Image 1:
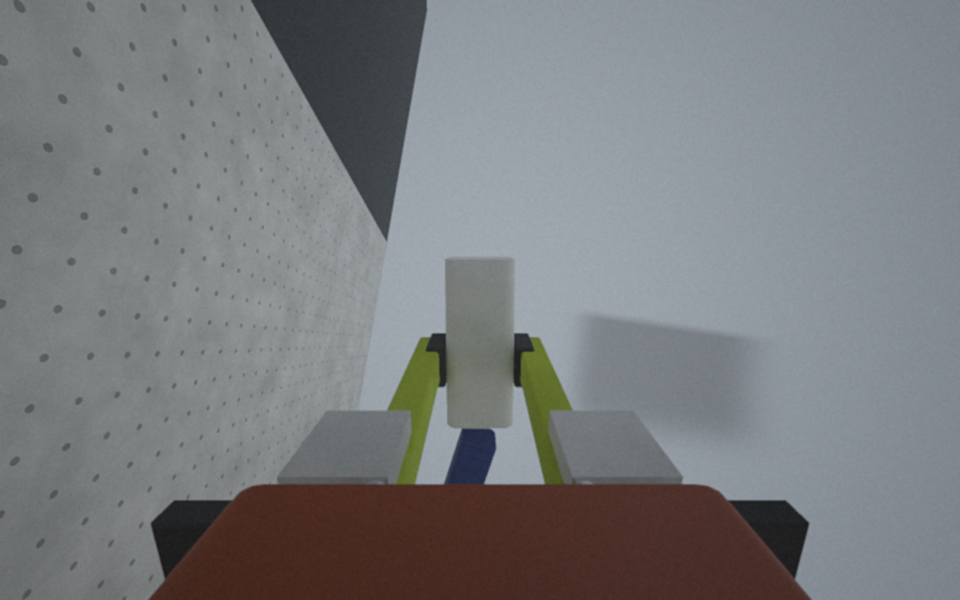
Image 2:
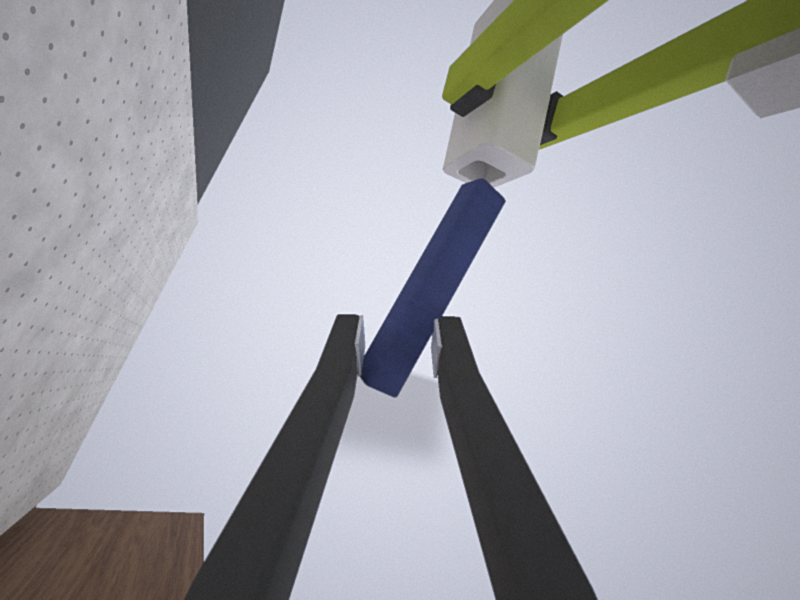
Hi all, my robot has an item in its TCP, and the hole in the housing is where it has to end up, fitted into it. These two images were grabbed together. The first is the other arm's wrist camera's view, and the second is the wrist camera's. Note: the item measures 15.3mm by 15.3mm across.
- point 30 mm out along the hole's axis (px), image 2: [466, 242]
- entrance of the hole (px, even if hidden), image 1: [481, 407]

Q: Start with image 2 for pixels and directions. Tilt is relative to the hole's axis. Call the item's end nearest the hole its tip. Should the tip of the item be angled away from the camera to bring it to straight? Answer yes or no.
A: no

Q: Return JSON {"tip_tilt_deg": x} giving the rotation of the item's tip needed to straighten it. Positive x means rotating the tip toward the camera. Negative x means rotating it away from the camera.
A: {"tip_tilt_deg": 6}

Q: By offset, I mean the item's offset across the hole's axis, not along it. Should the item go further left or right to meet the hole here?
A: left

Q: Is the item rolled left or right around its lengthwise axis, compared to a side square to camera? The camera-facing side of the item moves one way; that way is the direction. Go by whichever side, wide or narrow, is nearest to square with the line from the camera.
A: right
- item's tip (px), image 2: [483, 192]
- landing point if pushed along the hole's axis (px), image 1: [479, 413]
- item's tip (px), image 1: [479, 435]

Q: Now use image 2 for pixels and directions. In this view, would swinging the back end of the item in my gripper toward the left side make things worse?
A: Yes

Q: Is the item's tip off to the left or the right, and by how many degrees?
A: The right, 16°

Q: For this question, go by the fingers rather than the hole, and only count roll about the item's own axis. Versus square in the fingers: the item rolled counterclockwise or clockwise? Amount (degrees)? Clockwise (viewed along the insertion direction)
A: clockwise, 27°
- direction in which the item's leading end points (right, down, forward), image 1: [0.29, -0.93, -0.22]
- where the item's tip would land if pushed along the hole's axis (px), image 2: [488, 168]
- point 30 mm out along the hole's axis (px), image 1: [481, 470]
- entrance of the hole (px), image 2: [481, 173]
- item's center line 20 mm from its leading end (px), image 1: [466, 473]
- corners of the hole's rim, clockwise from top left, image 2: [455, 172], [478, 159], [508, 174], [483, 185]
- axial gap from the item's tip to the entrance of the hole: 10 mm

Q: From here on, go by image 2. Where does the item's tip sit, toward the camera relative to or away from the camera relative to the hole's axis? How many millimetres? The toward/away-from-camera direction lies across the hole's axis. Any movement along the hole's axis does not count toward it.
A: toward, 5 mm

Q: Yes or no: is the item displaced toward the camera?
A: Yes
